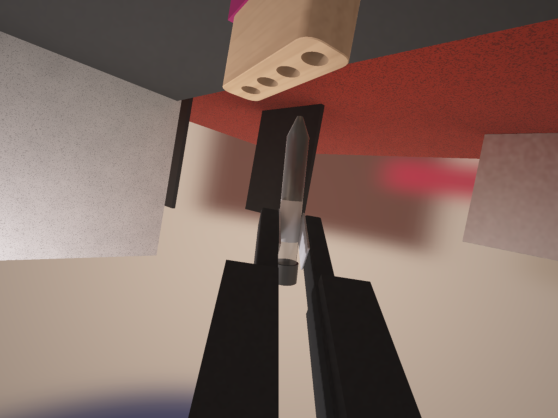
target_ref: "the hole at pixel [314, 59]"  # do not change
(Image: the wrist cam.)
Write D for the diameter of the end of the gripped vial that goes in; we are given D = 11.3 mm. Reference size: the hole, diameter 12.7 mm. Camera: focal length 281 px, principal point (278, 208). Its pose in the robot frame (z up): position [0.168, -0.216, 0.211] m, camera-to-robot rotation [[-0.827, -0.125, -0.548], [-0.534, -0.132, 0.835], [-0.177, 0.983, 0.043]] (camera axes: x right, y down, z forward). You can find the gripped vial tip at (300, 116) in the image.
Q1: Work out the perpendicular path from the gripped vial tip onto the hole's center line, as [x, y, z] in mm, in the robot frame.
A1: [4.9, -10.7, 0.0]
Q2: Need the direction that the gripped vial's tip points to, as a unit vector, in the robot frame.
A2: [0.10, 0.00, -0.99]
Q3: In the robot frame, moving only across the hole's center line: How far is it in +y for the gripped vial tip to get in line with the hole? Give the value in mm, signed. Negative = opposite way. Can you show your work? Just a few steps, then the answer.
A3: Move right ≈ 2.0 mm, along [-0.82, -0.57, 0.00]
Move away from the camera ≈ -11.6 mm, along [-0.57, 0.82, 0.00]
y: 2.0 × -0.57 + -11.6 × 0.82 = -10.7 mm
Answer: -10.7
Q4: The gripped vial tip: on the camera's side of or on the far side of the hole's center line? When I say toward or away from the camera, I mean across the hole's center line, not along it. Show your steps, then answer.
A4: Tip at (300, 116), hole at (314, 59)
Gap along the axis ≈ 23.3 mm
Pushed straight in, it lands at (308, 69)
Its miss has a component of 11.7 px away from the camera
Scale that way ≈ 1.01 px/mm
Offset = 11.7 / 1.01 = 11.6 mm
Answer: far side
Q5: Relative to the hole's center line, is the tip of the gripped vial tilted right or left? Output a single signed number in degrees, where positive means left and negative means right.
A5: 5
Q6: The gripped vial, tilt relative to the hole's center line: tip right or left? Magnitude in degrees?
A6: left, 5°
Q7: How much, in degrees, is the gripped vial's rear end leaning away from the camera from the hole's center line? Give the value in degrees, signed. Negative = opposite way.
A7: 3
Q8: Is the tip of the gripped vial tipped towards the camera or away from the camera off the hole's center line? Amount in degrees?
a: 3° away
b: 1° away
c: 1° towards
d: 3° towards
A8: d
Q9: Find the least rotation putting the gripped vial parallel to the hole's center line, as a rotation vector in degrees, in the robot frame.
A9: [0, 6, 0]
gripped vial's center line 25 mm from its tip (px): (295, 166)
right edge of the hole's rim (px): (328, 61)
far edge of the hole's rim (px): (313, 65)
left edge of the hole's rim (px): (301, 56)
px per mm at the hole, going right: 2.2
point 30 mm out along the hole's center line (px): (302, 124)
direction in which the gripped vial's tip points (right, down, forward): [0.09, -0.99, -0.10]
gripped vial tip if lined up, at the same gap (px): (305, 110)
